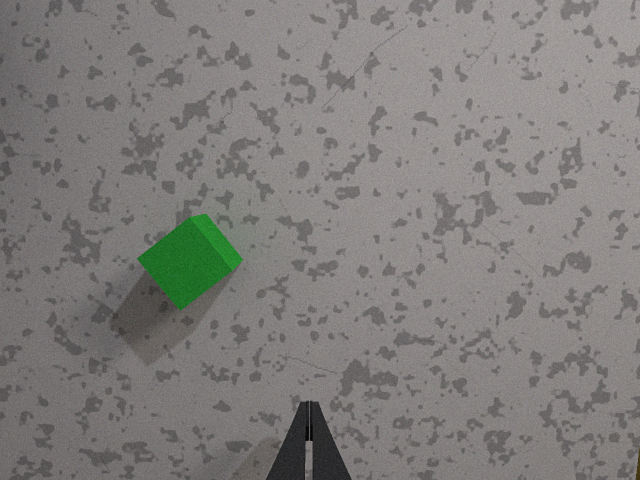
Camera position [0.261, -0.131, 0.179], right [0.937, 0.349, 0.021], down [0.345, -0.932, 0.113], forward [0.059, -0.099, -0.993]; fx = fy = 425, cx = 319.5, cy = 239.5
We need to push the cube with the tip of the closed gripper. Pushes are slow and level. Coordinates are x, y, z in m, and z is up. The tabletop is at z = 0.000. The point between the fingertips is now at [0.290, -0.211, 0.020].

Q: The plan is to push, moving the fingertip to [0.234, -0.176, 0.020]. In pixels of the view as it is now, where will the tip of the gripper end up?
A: [202, 279]

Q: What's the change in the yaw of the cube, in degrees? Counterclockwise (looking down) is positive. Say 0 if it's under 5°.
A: 0
